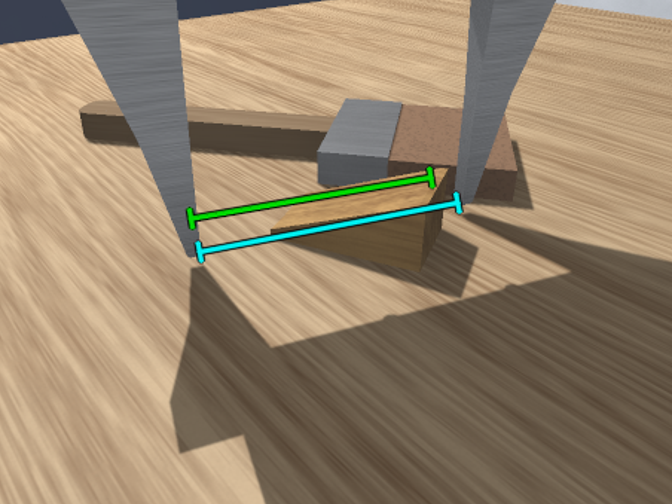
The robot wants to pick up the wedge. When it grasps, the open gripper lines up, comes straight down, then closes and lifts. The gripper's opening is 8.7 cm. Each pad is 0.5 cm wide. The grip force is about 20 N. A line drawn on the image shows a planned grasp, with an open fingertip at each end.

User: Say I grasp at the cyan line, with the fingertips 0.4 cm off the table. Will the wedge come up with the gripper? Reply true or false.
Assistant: true
